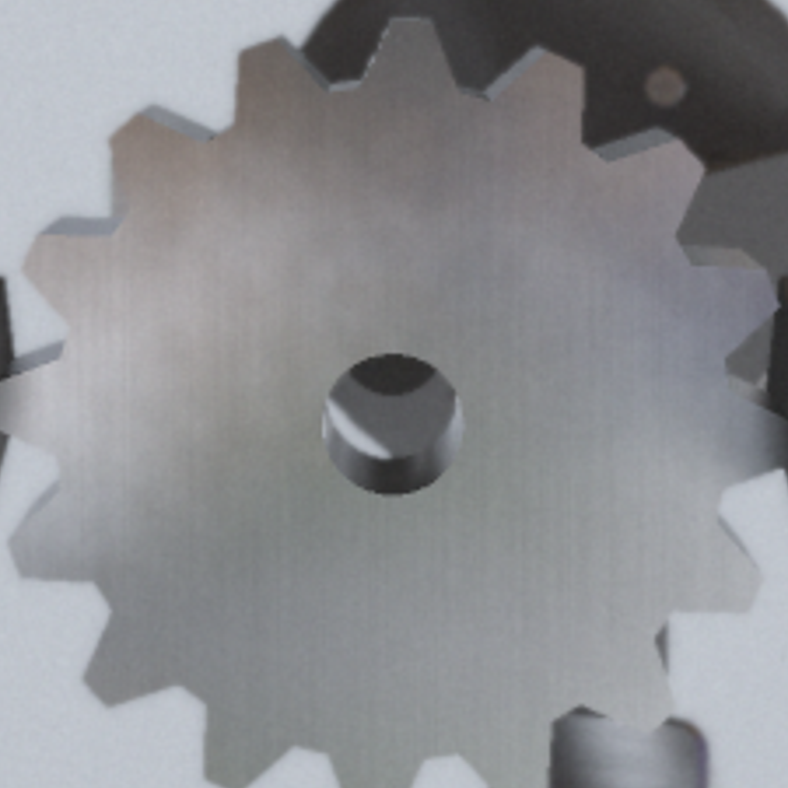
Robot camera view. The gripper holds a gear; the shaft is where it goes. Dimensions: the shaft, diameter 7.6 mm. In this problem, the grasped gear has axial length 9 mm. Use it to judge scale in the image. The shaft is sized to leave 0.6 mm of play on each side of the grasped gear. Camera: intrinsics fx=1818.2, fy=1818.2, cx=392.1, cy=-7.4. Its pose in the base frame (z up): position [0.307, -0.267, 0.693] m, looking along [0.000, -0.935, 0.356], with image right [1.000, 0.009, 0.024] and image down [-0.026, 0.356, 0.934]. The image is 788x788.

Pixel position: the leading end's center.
[392, 392]
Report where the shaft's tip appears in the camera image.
[392, 343]
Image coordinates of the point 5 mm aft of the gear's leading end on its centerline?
[392, 409]
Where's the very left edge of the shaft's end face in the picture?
[339, 343]
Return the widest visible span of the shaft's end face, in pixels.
105
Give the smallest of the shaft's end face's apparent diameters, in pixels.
104
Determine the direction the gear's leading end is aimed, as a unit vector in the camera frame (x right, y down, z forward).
[0.00, -0.01, 1.00]
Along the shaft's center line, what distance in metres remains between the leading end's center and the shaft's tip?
Can't tell exactly when looking along the axis: probably 0.0080 to 0.0220 m. A look from the side would help.
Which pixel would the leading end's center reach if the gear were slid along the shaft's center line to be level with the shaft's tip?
[392, 364]
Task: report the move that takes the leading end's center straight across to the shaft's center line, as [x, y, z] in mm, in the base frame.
[0.0, -0.6, -1.4]
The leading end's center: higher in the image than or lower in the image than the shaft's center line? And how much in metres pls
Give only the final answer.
0.0015 m lower
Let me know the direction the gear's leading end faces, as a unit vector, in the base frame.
[0.00, -0.94, 0.35]
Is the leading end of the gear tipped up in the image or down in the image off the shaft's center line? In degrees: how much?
2° up
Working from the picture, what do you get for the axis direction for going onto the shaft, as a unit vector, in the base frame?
[0.00, -0.93, 0.37]
